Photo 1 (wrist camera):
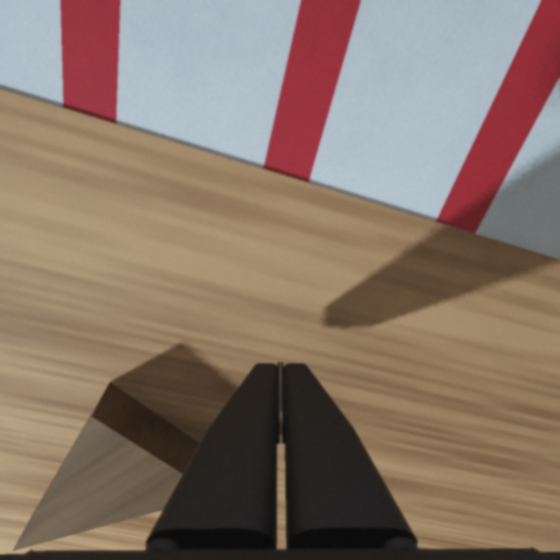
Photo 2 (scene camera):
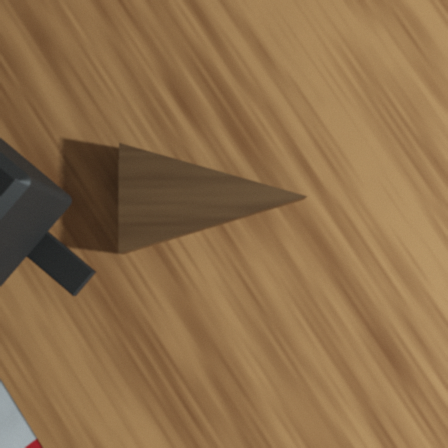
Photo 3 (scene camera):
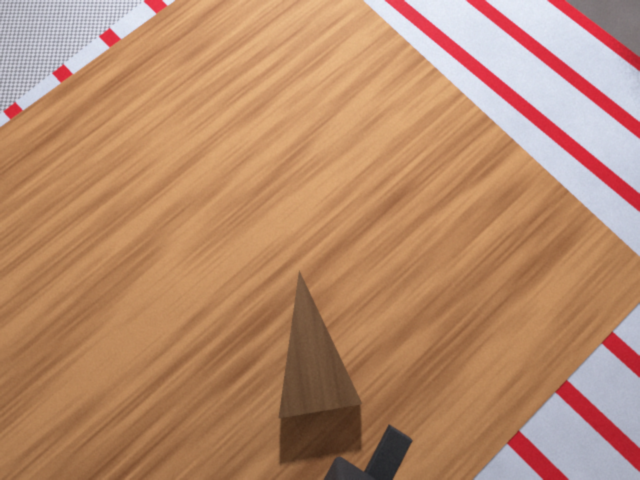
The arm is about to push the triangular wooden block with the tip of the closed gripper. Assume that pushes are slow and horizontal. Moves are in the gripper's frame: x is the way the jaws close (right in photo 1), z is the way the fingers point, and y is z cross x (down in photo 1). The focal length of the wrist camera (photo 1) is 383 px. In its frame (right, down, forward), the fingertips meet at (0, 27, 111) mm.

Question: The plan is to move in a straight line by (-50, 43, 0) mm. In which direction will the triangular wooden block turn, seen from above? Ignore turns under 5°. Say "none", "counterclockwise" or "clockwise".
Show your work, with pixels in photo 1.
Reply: The push goes from (280, 371) to (136, 465).
In photo 1, it goes mostly left.
The center of mass is at (110, 475). Projected to the push's height, it's at (107, 482).
The push's line passes through the center of mass.
Pushing left, through the center of mass, slides it with almost no turn.
Answer: none

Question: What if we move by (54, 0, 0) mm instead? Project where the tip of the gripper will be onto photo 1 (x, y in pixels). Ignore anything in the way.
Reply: (465, 370)

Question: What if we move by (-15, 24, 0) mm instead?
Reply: (234, 427)
